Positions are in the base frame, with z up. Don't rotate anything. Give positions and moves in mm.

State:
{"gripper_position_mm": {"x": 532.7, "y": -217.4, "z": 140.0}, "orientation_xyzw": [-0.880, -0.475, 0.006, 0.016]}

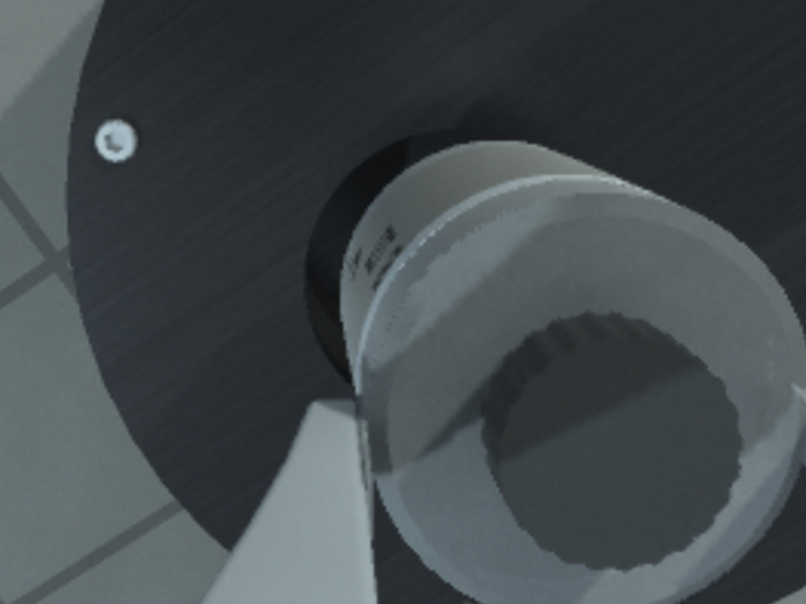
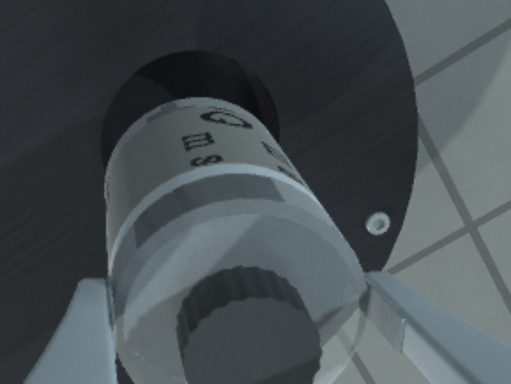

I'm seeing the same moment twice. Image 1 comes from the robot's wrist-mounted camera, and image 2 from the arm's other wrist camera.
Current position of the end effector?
{"x": 532.7, "y": -217.4, "z": 140.0}
